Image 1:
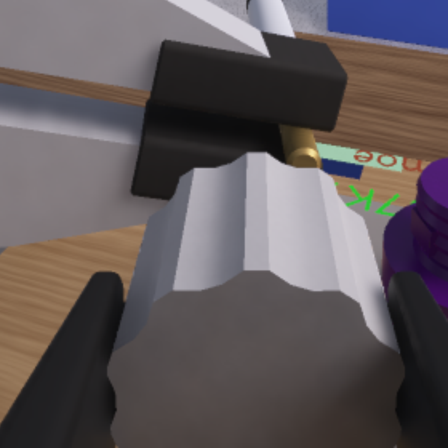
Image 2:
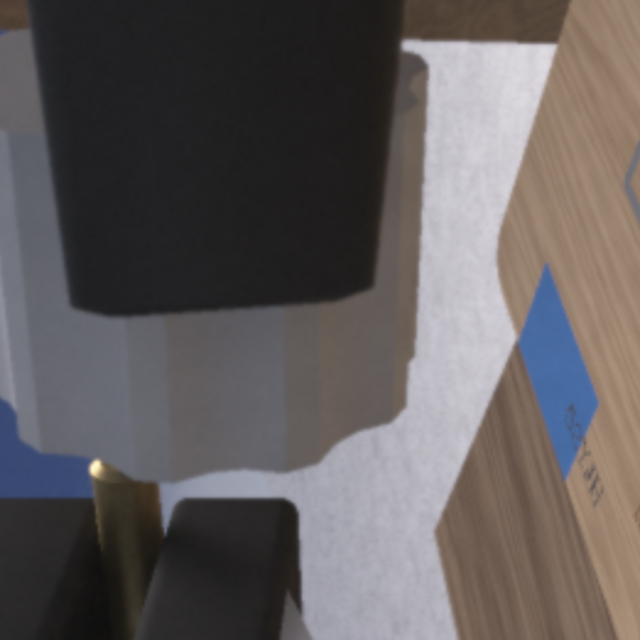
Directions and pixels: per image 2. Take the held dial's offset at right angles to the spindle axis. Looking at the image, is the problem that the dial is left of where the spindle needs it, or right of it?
It's right of it.
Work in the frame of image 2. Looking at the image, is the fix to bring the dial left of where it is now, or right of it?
The fix is to bring it left.
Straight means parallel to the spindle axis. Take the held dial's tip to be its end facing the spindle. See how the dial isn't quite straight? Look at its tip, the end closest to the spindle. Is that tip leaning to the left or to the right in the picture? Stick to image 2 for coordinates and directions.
Left
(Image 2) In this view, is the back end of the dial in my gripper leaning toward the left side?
No
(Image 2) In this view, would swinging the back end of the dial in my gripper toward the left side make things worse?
No
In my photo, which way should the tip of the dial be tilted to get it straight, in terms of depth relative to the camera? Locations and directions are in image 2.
Toward the camera
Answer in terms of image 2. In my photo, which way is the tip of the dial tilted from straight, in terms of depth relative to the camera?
Away from the camera
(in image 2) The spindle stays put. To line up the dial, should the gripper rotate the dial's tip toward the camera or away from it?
Rotate the tip 2.7° toward the camera.
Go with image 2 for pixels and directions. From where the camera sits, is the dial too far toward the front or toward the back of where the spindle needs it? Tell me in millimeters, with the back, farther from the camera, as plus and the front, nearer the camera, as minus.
-7.5 mm
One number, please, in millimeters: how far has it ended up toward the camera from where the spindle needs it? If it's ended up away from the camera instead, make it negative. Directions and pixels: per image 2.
+7.5 mm
